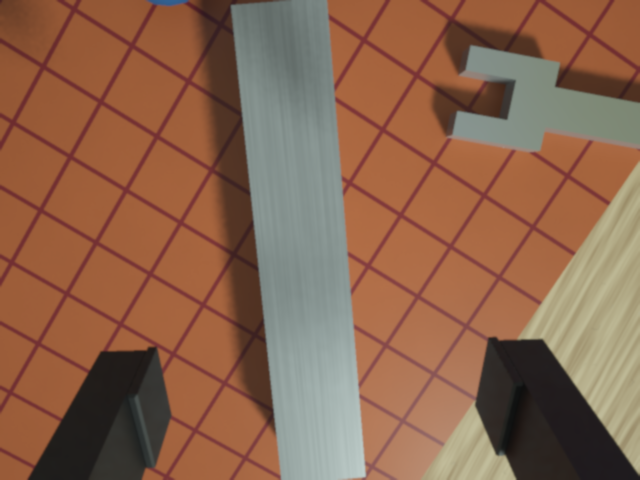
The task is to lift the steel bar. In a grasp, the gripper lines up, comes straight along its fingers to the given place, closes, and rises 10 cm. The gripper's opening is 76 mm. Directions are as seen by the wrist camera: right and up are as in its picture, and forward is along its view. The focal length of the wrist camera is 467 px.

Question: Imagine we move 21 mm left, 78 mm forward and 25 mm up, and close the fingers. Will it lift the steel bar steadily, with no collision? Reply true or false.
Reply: true

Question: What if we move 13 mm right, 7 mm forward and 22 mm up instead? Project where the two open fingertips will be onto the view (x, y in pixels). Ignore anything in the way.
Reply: (224, 284) and (520, 277)

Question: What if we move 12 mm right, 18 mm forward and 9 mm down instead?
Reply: (230, 393) and (501, 384)
